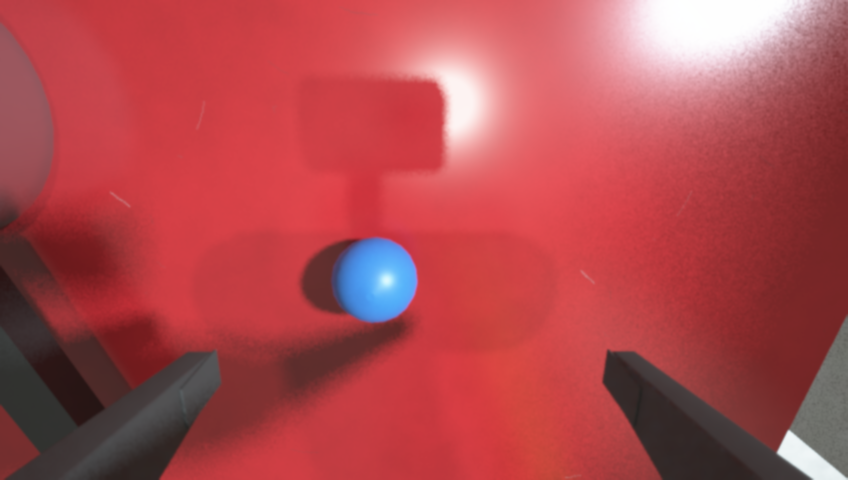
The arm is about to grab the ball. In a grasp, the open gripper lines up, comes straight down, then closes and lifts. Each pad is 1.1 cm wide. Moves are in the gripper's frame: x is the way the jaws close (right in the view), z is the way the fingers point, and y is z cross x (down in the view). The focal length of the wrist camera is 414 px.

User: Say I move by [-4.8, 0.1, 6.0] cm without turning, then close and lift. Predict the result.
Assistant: It's held firmly, and lifts cleanly.

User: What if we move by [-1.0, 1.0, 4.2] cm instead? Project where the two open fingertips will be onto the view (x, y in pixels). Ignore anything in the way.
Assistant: [246, 326] and [526, 327]
